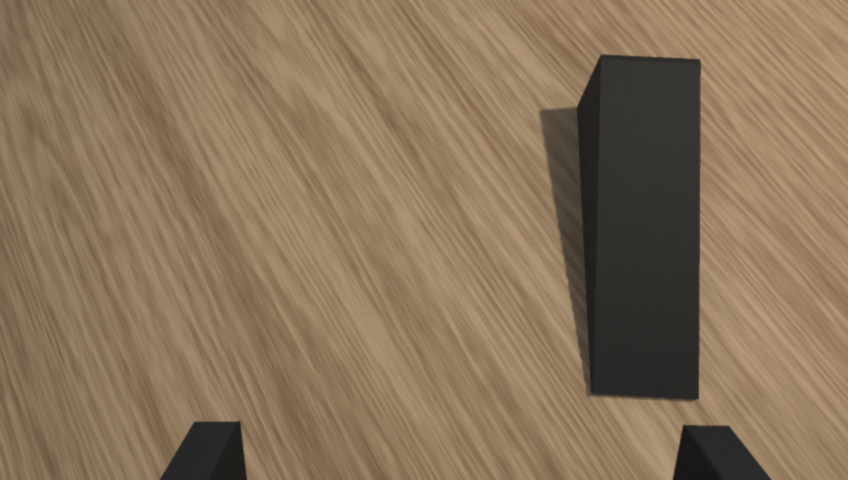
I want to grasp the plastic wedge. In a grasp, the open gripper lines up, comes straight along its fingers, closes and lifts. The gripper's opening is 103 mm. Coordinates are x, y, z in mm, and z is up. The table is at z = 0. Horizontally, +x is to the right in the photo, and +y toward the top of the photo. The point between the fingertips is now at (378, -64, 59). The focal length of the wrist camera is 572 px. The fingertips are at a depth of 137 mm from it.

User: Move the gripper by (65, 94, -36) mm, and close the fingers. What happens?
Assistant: It's held firmly, and lifts cleanly.
